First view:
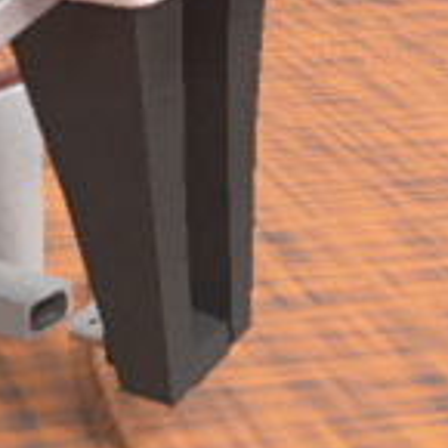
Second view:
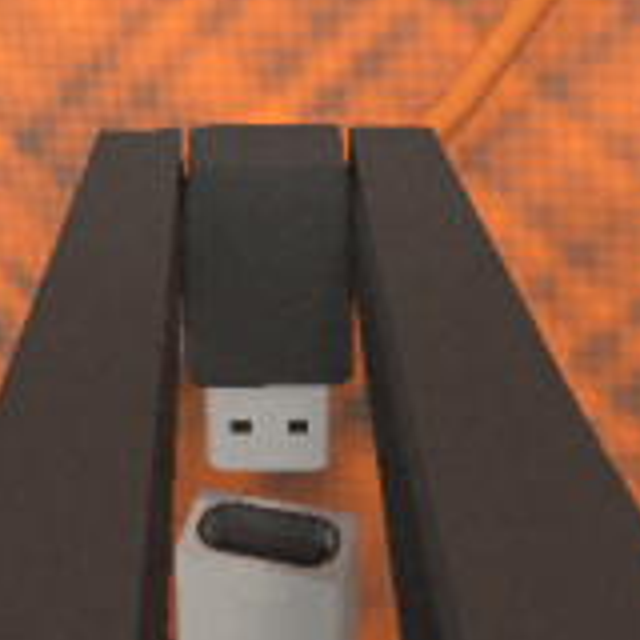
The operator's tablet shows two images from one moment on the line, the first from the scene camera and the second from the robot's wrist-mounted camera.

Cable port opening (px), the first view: (48,311)
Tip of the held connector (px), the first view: (83,318)
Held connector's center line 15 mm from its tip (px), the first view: (146,336)
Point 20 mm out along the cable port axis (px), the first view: (130,334)
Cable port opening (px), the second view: (268,534)
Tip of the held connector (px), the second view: (269,454)
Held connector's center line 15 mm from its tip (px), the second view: (267,303)
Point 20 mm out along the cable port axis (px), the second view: (266,338)
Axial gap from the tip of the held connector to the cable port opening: 8.8 mm
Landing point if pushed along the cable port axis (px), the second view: (269,539)
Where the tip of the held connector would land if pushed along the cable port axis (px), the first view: (47,308)

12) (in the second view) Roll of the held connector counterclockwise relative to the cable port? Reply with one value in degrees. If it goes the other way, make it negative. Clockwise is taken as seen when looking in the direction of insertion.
15
